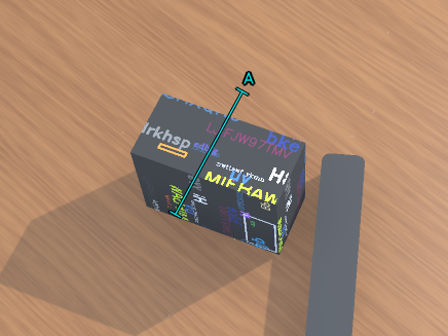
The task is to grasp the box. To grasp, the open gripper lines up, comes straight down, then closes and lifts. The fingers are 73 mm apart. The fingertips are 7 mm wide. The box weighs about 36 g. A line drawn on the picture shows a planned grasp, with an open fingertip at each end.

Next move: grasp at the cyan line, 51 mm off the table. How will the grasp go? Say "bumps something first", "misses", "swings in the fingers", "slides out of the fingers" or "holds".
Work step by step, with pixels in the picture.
Open fingertips: (175, 214) and (242, 91)
Way in: clear.
The fingers overlap it by 5 mm from their tips.
Width at the pads: 35 mm
Once gripped, the pads press on it head-on.
Weight: about 36 g
Center of mass: (222, 176), 4 mm horizontally from the middle of where it's gripped
The pads can hold that.
Answer: holds
